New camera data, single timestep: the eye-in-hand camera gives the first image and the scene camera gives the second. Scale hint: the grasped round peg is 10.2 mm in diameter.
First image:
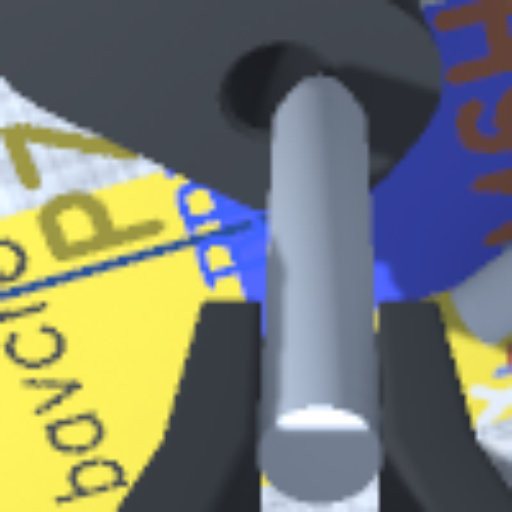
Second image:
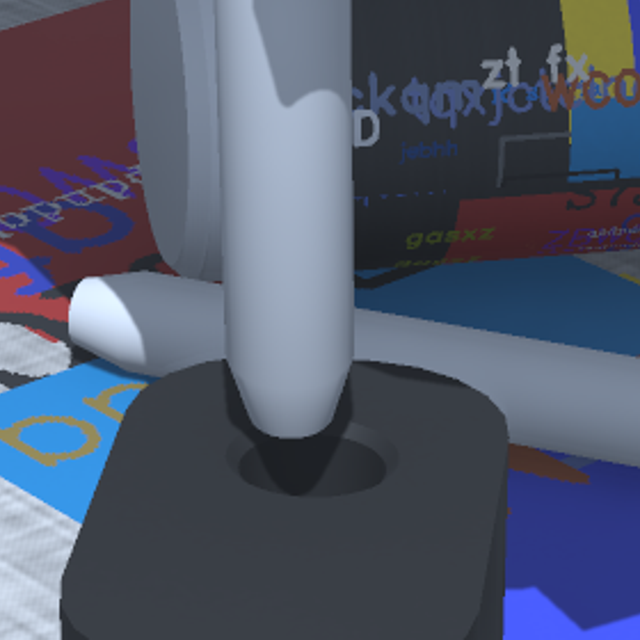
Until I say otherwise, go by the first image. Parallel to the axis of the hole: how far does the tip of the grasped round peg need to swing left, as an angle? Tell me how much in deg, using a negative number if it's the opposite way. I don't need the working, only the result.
7.3

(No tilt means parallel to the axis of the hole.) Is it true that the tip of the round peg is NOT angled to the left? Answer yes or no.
yes

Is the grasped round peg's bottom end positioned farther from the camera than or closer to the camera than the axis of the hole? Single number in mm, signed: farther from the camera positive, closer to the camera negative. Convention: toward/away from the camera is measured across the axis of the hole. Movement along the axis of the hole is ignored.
1.4

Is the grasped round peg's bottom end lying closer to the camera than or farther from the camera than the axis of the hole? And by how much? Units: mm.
1.4 mm farther

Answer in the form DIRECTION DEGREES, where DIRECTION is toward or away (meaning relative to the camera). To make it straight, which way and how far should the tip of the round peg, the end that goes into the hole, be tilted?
toward 8.1

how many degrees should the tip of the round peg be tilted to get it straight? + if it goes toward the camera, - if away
+8.1°
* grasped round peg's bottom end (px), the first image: (319, 102)
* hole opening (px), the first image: (278, 93)
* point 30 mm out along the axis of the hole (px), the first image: (319, 256)
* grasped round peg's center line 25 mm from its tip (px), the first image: (319, 215)
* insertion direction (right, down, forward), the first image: [-0.15, -0.63, 0.76]
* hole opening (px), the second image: (312, 456)
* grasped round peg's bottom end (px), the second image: (291, 412)
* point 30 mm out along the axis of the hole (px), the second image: (315, 105)
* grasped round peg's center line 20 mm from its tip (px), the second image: (286, 206)
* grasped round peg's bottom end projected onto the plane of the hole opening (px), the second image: (291, 432)
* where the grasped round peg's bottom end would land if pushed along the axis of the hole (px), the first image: (317, 93)

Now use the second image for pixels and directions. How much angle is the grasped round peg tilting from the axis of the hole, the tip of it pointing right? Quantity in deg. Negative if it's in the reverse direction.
1.3

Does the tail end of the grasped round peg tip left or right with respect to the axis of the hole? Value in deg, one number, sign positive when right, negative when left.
-1.3
